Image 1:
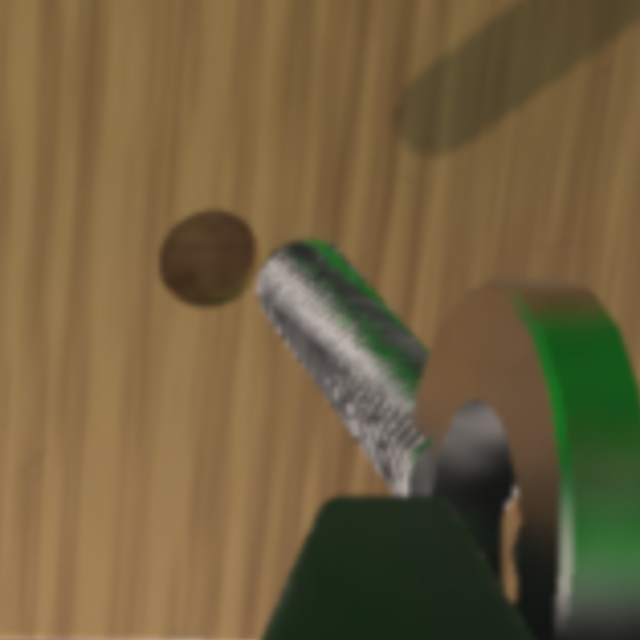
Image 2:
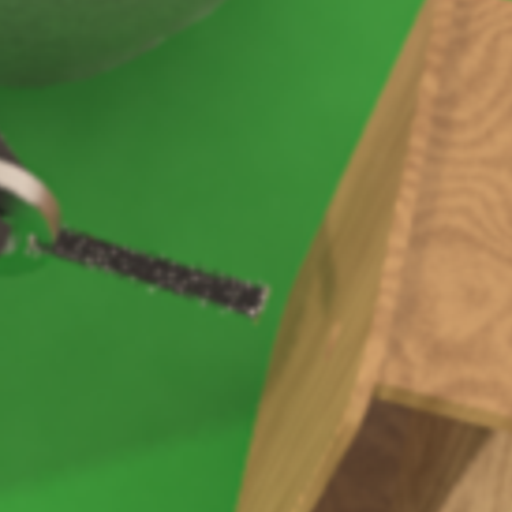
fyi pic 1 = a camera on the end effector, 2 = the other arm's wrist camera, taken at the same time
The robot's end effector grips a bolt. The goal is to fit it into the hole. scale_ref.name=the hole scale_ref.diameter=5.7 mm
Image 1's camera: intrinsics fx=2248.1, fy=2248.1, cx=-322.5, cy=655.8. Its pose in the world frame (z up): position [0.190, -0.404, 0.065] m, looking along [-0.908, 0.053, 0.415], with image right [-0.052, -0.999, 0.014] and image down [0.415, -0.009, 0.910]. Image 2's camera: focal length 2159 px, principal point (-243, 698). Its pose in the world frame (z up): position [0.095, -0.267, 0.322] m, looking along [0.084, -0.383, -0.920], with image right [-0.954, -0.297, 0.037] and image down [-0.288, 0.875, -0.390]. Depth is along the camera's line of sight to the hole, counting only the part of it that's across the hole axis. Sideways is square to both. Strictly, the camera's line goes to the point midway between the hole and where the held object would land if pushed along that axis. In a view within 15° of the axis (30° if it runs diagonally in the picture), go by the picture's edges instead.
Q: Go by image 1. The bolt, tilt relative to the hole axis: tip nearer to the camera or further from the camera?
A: nearer
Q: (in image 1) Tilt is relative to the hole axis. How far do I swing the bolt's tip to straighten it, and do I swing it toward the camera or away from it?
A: 1.9°, away from the camera
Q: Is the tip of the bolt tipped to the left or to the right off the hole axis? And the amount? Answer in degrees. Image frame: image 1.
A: left, 1.7 deg
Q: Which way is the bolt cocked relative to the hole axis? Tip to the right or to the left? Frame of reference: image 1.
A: left
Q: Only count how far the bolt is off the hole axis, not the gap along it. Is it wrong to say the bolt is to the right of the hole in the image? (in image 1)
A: No
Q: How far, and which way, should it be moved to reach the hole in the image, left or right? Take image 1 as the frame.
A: 4 mm left
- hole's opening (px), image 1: (209, 259)
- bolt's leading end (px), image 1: (302, 281)
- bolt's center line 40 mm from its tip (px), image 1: (540, 579)
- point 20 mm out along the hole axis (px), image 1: (266, 363)
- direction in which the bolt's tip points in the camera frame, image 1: [0.03, -0.43, 0.90]
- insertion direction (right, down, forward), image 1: [0.08, -0.42, 0.91]
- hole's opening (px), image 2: (332, 340)
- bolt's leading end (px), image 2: (262, 304)
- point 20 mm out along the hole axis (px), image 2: (173, 299)
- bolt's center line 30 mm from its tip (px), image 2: (31, 233)
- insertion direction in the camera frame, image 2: [0.96, 0.27, -0.07]
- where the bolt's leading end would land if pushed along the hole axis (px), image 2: (334, 322)
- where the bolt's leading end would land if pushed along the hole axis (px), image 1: (273, 239)
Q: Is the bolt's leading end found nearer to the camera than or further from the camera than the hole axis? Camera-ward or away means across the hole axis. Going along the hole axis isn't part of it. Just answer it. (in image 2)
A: further
